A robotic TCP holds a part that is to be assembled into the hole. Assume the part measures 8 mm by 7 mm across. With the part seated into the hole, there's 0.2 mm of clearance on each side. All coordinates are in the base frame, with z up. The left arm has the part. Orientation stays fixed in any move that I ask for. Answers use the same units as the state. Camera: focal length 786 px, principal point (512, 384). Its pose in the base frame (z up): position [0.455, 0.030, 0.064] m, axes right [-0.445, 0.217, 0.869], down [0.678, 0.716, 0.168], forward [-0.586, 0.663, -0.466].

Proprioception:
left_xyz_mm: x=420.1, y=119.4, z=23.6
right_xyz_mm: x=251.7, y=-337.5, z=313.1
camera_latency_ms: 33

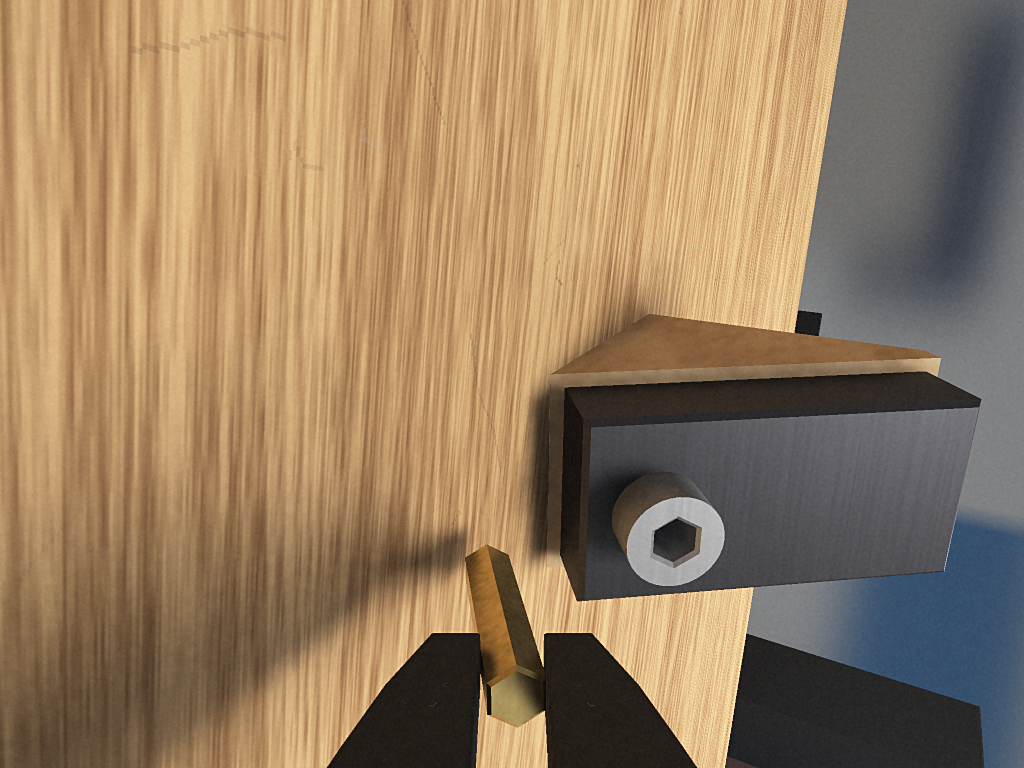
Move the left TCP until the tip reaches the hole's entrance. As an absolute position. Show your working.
Now at x=420.1, y=119.4, z=23.6
Move by x=-19.9, y=9.7, z=24.1
x: 420.1 - 19.9 = 400.2
y: 119.4 + 9.7 = 129.1
z: 23.6 + 24.1 = 47.7
Answer: x=400.2, y=129.1, z=47.7
